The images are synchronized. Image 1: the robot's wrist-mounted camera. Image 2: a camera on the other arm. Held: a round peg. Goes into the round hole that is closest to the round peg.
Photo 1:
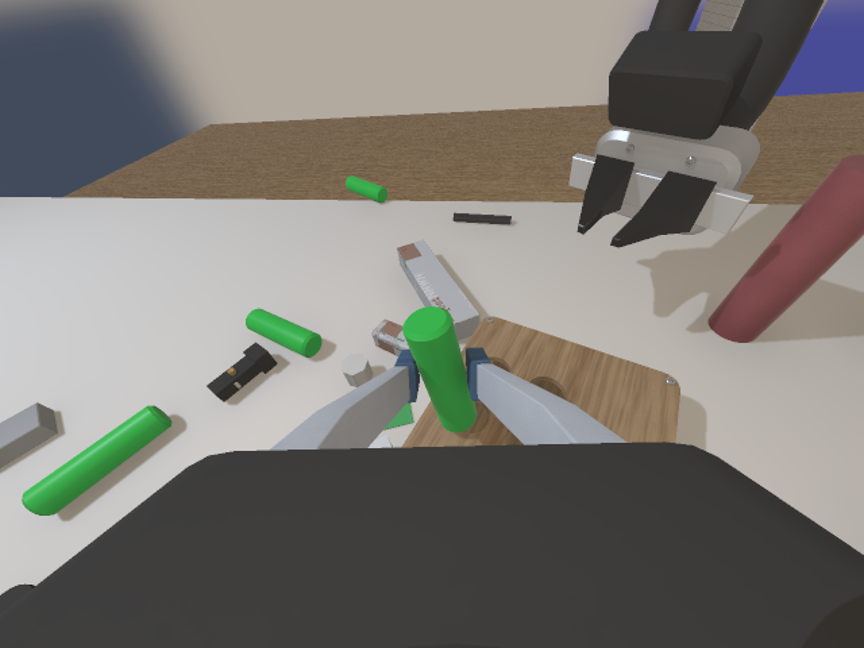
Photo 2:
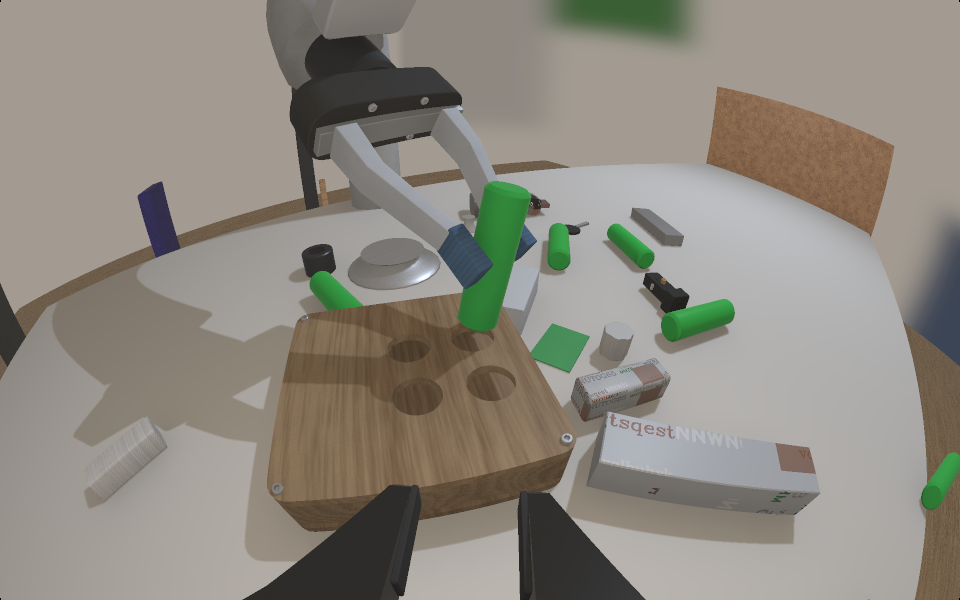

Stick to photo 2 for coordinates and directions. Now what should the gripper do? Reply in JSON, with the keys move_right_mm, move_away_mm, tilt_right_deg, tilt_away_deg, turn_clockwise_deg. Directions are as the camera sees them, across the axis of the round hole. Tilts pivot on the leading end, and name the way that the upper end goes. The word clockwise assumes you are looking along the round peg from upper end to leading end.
{"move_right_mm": -2.2, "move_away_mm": -7.2, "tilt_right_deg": -11, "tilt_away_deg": -1, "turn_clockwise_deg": 0}
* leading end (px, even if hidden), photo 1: (458, 416)
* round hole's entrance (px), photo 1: (470, 414)
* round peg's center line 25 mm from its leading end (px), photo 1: (449, 390)
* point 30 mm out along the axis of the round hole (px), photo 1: (469, 387)
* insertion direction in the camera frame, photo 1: [0.09, 0.67, 0.74]
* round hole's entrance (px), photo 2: (472, 337)
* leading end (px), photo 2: (476, 321)
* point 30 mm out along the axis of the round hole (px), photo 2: (472, 288)
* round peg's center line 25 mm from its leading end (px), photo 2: (486, 281)
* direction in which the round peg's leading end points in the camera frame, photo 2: [-0.20, 0.84, 0.51]
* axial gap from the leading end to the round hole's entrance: 5 mm
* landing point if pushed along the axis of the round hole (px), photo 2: (476, 329)
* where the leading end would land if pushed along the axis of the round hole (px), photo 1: (458, 420)
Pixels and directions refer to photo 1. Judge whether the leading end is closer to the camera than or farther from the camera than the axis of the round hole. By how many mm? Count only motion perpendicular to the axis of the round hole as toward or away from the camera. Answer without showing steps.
4 mm closer
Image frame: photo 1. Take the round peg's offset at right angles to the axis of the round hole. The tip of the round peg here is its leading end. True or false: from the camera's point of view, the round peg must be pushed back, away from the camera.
True
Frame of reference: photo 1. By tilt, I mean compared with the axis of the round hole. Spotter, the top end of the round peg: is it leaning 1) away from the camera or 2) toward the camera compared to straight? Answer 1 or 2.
1
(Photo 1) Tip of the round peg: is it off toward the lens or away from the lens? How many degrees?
Toward the lens, 6°
